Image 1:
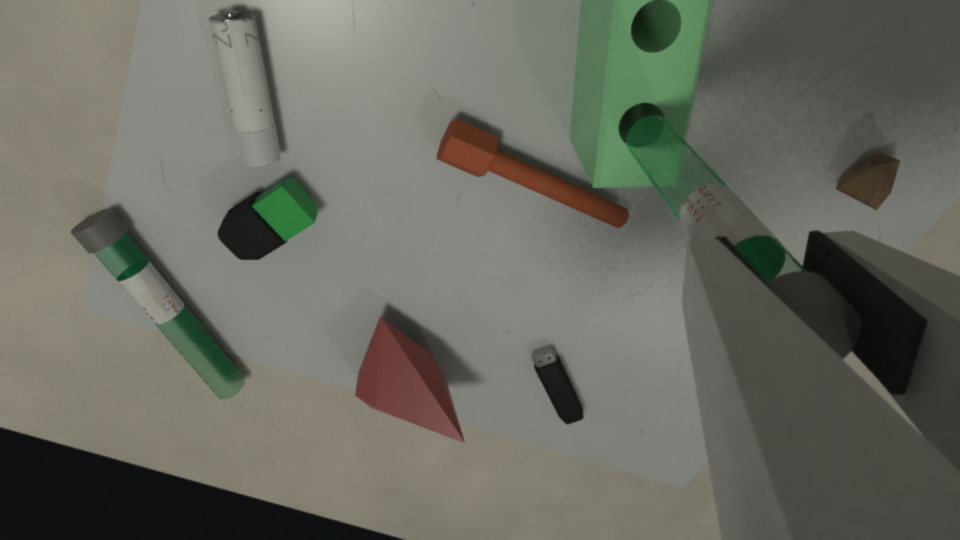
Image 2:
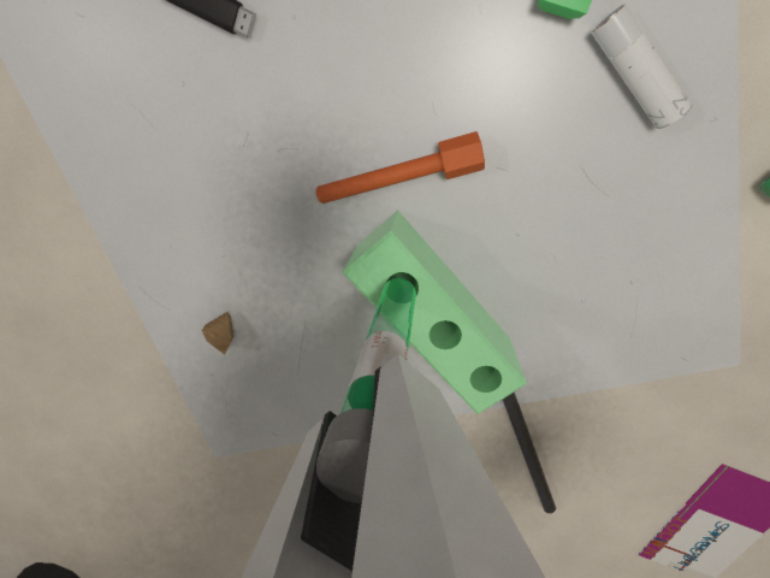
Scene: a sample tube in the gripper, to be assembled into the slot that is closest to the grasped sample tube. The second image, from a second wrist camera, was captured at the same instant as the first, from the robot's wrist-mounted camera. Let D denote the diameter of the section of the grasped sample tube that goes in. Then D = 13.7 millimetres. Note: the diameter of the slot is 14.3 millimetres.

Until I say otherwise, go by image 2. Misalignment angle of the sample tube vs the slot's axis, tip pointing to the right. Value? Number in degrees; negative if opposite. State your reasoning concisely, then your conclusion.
Tip at (399, 293)
50 mm back along its center line: (384, 356)
If it were straight, that would be at (388, 356)
The difference has a component of 4.8 px to the left
At about 3.37 px/mm, that's 4.8 / 3.37 = 1.4 mm
Its back end leans asin(1.4 / 50) = 2° that way, so its tip points to the right
Final answer: 2
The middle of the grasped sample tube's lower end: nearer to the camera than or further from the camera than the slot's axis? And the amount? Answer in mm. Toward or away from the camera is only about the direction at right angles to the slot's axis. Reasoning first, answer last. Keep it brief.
Image 2: tip at (399, 293), slot at (401, 288)
Image 1: tip at (648, 136), slot at (641, 125)
Let g be the gap along the axis, d the offset away from image 2's camera, and s the offset to the right in image 2
s ≈ -0.7 mm
In image 2 it looks 2.2 mm out along the axis: 0.37 g + 0.93 d = 2.2
In image 1 it looks 3.7 mm out along the axis: 0.44 g + 0.03 d - 0.9 s = 3.7
Solving: g = 7.0 mm, d = -0.4 mm
Final answer: 0.4 mm nearer
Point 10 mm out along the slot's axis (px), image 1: (651, 137)
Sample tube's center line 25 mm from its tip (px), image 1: (676, 171)
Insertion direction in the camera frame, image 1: [-0.06, -0.54, 0.84]
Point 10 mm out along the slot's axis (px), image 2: (400, 297)
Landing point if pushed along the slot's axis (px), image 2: (400, 286)
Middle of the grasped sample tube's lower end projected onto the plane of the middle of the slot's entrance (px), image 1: (641, 128)
